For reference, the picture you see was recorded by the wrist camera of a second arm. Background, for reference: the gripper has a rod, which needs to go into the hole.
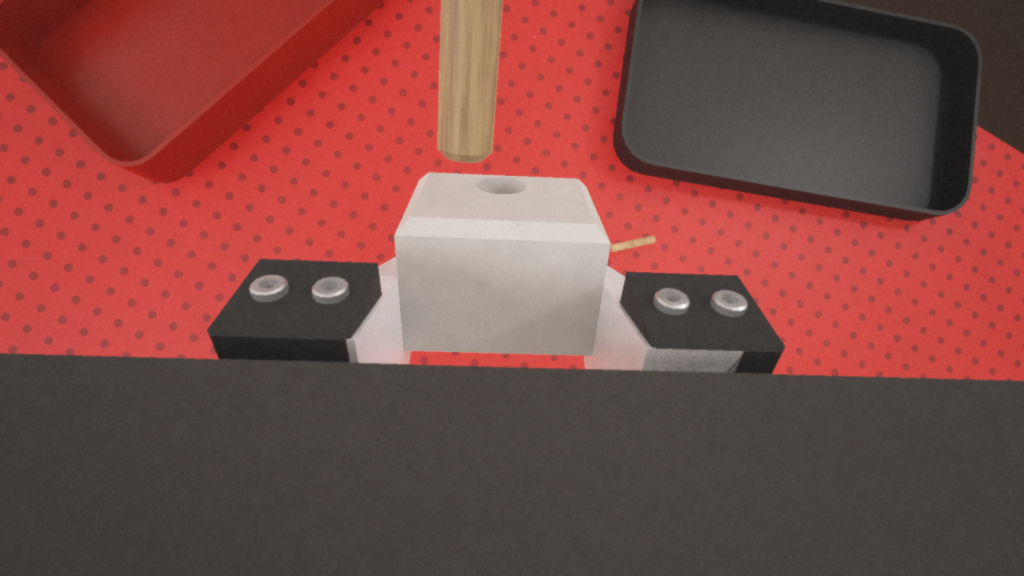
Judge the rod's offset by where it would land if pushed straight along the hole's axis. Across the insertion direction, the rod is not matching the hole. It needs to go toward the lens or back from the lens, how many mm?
Back from the lens, 12 mm.
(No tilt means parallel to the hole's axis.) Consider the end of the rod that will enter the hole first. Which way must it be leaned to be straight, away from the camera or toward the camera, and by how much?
Away from the camera, 5°
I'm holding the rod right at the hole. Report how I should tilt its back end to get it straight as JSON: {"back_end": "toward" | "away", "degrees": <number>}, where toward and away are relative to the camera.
{"back_end": "toward", "degrees": 5}
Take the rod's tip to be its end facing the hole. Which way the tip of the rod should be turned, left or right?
It should be turned to the right.
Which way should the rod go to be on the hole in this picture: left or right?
right
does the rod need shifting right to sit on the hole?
yes
